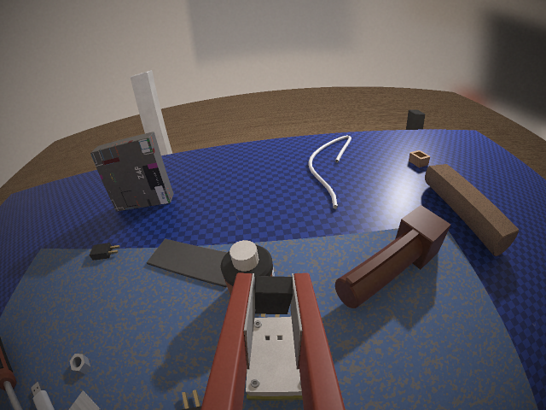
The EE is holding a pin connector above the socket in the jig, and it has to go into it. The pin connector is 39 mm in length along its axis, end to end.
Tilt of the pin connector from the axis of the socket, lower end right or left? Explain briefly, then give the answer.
Lower end at [270, 315]
30 mm back along its center line: [273, 293]
If it were straight, that would be at [264, 286]
The difference has a component of 7.0 px right
At about 2.06 px/mm, that's 7.0 / 2.06 = 3.4 mm
Its top leans asin(3.4 / 30) = 7° that way, so its lower end points left
Answer: left
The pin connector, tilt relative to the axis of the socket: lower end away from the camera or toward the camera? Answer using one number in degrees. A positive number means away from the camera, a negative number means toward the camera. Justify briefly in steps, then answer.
If it were straight, the pin connector would be seen about 29° from end-on
It's seen about 21° from end-on
Its top leans 29 - 21 = 8° toward the camera, so its lower end points away from the camera
Answer: 8
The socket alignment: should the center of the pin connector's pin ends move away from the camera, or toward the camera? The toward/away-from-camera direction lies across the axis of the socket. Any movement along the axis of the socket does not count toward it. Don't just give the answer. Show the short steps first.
Lower end at [270, 315], socket at [273, 337]
Gap along the axis ≈ 24.4 mm
Pushed straight in, it lands at [273, 332]
Its miss has a component of 5.3 px away from the camera
Scale that way ≈ 1.34 px/mm
Offset = 5.3 / 1.34 = 4.0 mm
Answer: toward
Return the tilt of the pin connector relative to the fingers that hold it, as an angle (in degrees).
59°
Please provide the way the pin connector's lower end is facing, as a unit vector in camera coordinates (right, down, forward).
[-0.06, 0.72, 0.69]
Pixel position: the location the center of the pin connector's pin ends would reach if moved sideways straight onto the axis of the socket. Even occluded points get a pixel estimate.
[269, 321]
